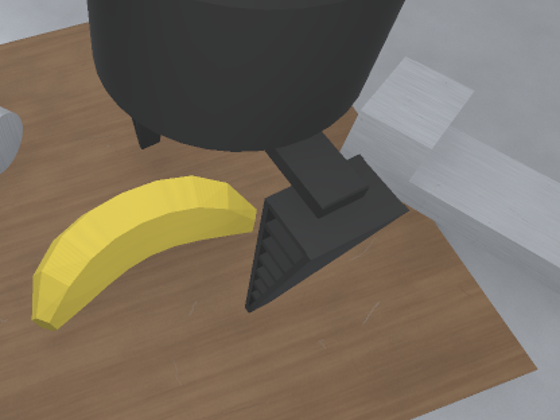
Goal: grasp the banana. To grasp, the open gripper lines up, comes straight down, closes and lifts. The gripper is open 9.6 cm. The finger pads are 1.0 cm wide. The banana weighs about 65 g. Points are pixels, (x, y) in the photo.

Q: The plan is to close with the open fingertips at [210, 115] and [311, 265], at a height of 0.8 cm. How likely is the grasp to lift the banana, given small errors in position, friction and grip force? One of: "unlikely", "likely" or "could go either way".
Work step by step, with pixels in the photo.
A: Way in: clear.
Between the pads: nothing. They close 0.3 cm to the side of it.
Answer: unlikely
